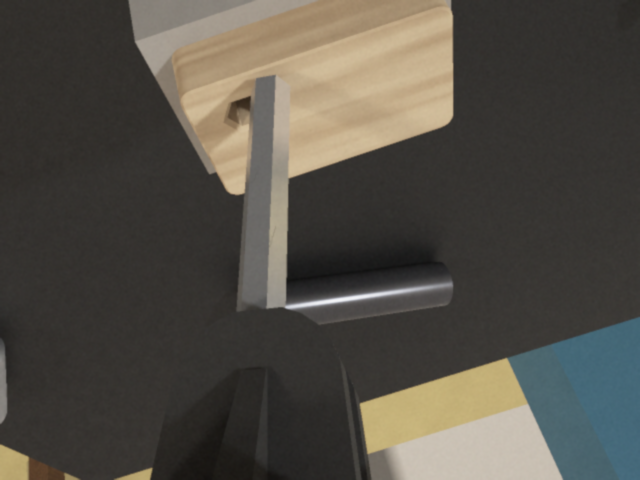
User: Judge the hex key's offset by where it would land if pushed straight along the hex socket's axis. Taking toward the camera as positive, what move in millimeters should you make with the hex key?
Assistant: -6.4 mm

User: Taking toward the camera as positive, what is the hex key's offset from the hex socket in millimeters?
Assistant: 6.4 mm

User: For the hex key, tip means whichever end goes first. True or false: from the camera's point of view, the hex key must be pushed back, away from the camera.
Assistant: True

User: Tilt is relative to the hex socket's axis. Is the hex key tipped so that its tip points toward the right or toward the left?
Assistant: Its tip points toward the right.

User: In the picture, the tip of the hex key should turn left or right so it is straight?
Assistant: left

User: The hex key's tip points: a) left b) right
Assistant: b

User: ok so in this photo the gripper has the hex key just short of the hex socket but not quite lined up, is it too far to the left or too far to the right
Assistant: too far to the right
